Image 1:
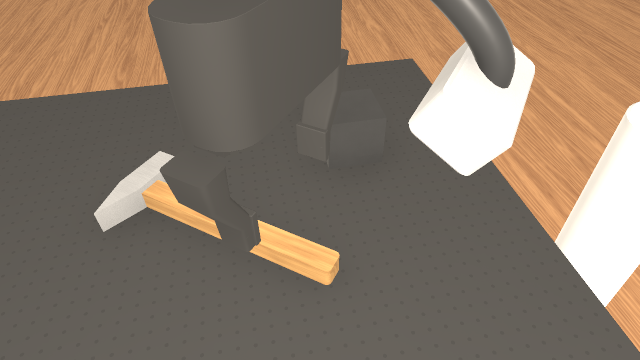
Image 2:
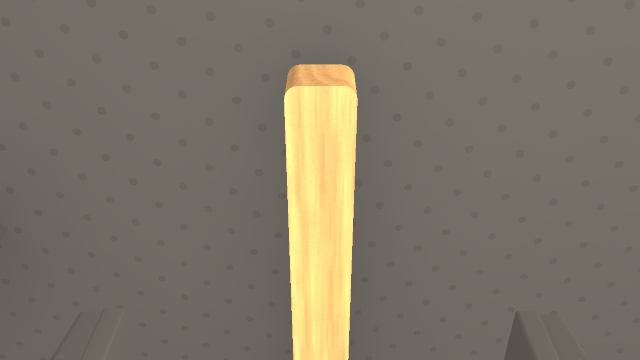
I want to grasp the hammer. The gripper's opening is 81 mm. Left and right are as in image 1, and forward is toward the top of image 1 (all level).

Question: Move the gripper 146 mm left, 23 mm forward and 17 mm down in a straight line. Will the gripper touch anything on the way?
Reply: No
